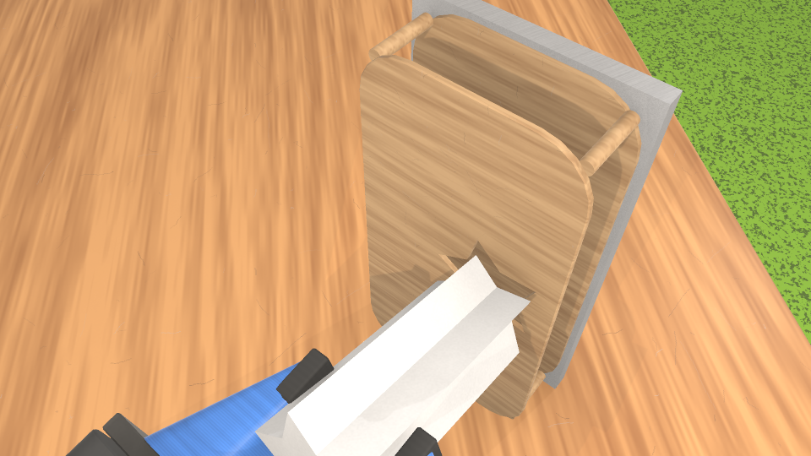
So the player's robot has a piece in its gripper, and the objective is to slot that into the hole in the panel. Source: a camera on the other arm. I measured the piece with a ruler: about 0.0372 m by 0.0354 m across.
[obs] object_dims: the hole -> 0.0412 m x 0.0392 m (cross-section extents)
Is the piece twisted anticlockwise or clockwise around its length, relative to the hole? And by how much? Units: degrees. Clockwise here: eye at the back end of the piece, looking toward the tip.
anticlockwise, 7 degrees
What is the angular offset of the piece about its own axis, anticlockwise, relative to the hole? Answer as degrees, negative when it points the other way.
7
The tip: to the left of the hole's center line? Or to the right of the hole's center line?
right
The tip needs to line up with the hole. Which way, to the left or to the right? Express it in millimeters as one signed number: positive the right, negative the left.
-3.7
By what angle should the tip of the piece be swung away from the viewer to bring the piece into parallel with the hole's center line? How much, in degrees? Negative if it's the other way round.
-13
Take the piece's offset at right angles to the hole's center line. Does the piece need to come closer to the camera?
No.
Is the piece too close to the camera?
Yes.
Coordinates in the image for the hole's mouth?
[487, 285]
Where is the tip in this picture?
[484, 305]
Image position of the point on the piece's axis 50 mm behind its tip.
[391, 393]
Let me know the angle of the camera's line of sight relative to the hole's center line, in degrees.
59 degrees
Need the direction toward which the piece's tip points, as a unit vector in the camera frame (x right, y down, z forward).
[0.61, -0.43, 0.67]
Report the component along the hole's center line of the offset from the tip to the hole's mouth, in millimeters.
8.2 mm
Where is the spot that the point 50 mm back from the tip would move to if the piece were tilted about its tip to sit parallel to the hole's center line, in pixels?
[387, 413]
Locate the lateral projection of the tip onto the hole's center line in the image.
[473, 301]
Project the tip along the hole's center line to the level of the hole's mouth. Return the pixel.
[498, 290]
